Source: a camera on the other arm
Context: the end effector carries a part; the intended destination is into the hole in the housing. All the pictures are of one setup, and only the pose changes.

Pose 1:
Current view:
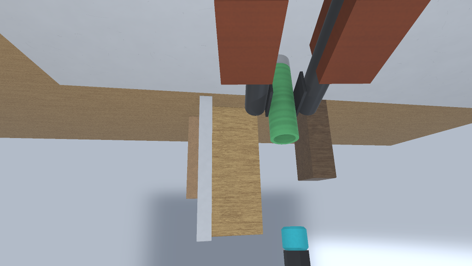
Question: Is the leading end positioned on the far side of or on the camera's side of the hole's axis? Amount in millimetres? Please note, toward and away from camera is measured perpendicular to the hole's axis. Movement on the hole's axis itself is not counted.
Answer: 0.0 mm
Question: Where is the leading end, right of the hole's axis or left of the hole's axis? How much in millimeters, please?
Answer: 0.0 mm
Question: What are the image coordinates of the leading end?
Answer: (293, 226)
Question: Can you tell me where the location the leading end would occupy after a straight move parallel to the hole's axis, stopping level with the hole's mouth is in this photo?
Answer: (284, 138)

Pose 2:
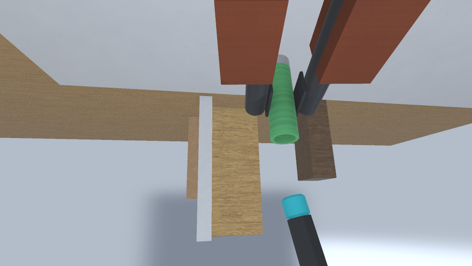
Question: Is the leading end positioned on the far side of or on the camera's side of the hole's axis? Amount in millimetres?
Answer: 1.6 mm to the camera's side
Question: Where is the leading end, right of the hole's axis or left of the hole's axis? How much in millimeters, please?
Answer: 0.8 mm right
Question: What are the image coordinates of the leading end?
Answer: (292, 196)
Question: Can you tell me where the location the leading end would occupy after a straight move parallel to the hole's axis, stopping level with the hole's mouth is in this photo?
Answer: (286, 137)

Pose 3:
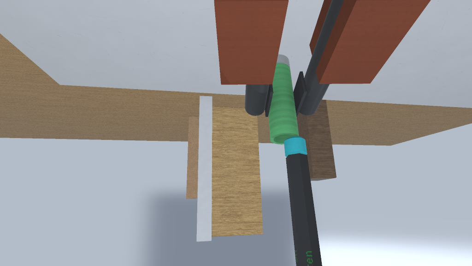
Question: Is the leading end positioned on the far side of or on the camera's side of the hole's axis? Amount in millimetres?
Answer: 1.6 mm to the far side
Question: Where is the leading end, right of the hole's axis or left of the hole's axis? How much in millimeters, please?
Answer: 4.7 mm right
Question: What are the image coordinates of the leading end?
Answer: (294, 139)
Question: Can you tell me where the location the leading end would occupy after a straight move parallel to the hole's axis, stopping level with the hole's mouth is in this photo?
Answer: (294, 139)

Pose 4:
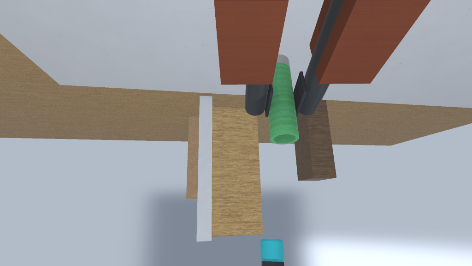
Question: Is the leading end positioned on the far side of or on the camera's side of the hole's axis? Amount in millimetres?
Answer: 9.5 mm to the far side
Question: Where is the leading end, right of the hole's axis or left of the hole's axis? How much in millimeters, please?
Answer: 9.9 mm left
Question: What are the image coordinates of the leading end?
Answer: (271, 239)
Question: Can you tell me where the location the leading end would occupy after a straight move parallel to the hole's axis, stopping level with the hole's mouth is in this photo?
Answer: (265, 147)

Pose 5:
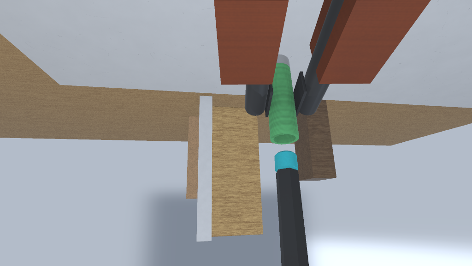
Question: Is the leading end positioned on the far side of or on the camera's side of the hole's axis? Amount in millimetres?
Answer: 1.6 mm to the camera's side
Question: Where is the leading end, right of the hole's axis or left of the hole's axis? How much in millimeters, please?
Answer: 0.4 mm left
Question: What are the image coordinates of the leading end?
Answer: (285, 154)
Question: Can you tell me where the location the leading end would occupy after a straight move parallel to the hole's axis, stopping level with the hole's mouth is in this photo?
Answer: (283, 137)

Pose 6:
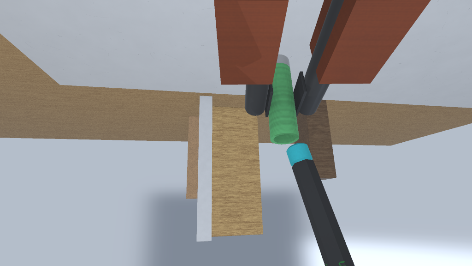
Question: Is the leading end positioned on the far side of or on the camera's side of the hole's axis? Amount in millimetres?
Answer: 0.2 mm to the camera's side
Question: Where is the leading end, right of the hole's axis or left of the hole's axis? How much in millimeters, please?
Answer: 5.1 mm right
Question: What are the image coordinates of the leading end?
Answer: (296, 146)
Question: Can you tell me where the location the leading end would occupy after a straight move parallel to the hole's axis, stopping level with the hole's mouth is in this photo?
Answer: (295, 137)

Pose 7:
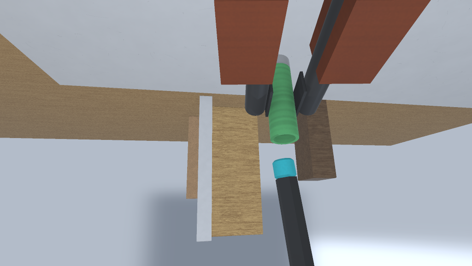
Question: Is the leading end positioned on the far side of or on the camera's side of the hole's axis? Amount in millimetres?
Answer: 1.7 mm to the far side
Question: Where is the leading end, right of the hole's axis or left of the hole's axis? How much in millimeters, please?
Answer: 1.9 mm left
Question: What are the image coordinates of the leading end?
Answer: (282, 160)
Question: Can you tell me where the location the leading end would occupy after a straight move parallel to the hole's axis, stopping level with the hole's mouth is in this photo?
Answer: (280, 140)

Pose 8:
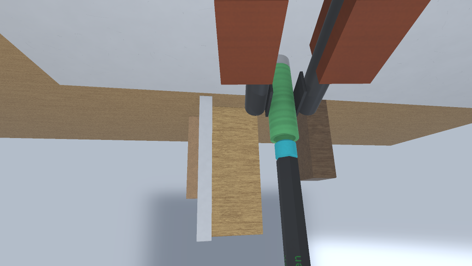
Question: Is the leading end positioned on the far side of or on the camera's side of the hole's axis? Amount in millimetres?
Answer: 0.0 mm
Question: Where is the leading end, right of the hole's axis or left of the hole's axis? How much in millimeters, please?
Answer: 0.0 mm
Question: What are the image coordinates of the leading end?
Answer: (284, 142)
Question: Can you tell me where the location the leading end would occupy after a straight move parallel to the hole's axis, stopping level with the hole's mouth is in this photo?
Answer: (284, 138)
